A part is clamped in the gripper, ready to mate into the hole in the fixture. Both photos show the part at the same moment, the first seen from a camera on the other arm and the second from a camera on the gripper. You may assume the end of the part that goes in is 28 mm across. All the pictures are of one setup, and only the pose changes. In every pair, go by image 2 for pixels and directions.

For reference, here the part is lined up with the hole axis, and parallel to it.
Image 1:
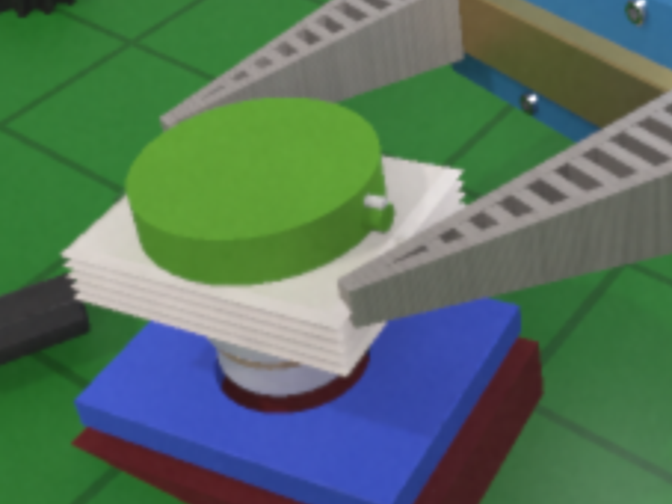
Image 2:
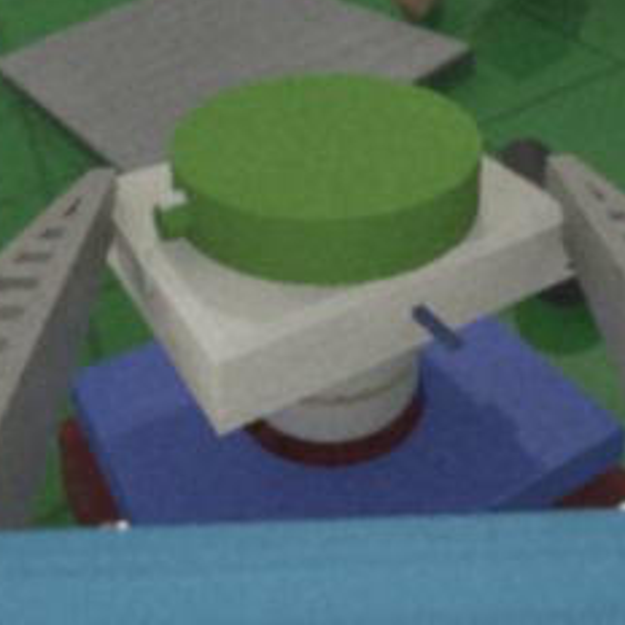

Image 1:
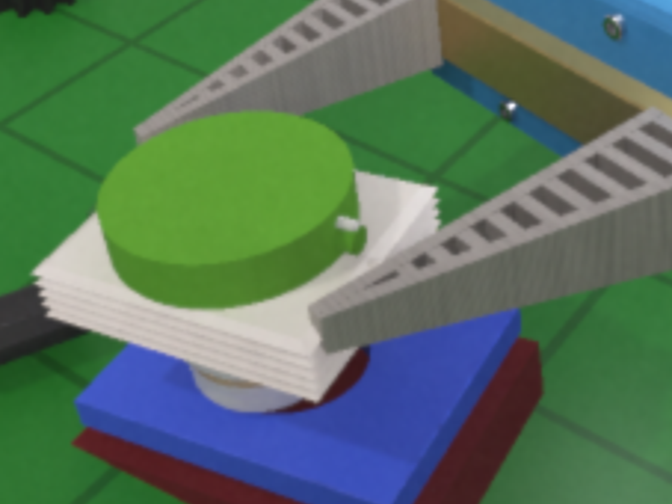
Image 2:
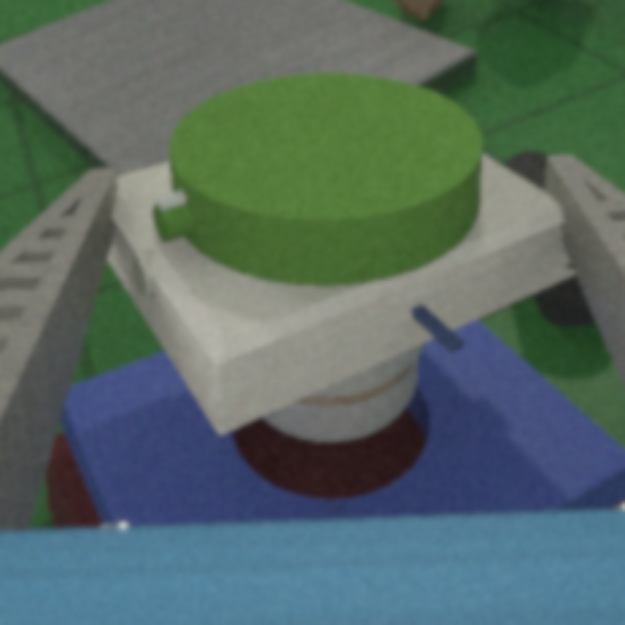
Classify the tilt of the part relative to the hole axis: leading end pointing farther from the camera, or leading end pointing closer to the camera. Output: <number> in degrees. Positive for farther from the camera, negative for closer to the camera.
-1
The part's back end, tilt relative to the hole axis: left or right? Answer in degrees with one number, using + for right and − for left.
-2
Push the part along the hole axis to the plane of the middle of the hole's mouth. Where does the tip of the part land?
(329,386)

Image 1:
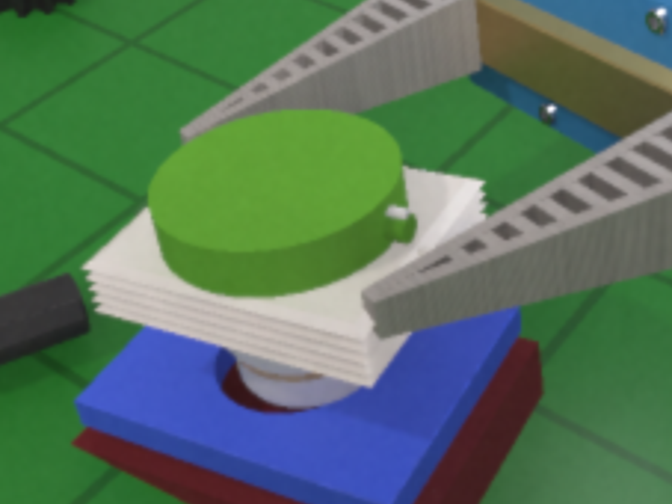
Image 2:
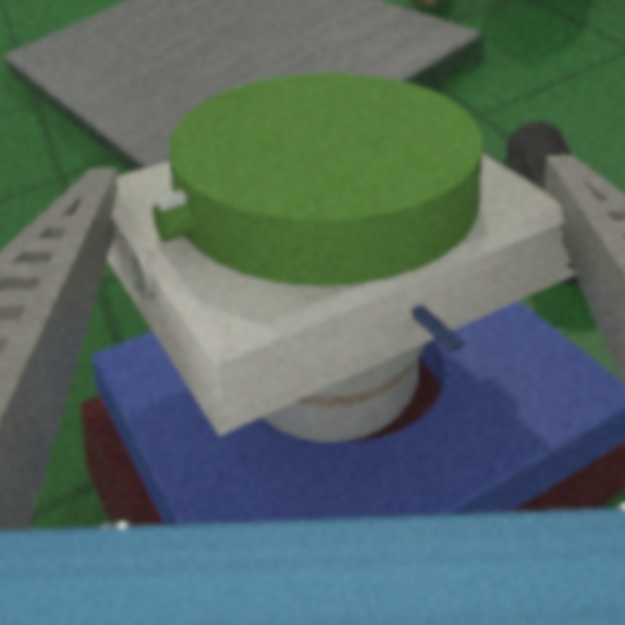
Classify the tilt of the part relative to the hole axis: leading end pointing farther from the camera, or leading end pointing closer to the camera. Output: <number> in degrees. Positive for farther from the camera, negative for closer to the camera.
0
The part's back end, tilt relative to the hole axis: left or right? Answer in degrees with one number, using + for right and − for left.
1
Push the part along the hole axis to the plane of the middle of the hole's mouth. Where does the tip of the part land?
(329,378)
